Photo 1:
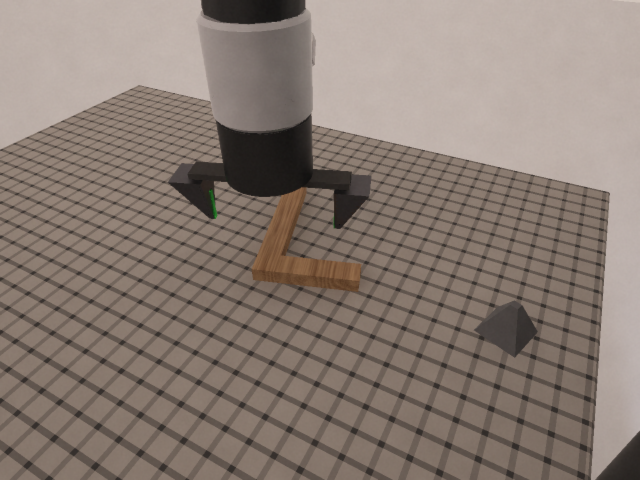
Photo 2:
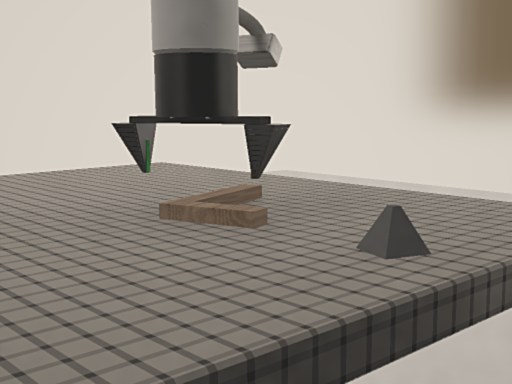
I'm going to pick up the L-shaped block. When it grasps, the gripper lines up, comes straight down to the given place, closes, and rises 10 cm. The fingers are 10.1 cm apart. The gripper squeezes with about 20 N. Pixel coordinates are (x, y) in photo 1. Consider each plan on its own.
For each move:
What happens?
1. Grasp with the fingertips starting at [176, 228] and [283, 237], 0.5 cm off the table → A finger hits the L-shaped block on the way in.
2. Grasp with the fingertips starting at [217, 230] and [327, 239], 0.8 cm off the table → It's held firmly, and lifts cleanly.
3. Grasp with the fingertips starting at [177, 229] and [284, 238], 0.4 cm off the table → A finger hits the L-shaped block on the way in.
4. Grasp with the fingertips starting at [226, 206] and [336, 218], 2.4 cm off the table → The fingers miss it, and close on air.
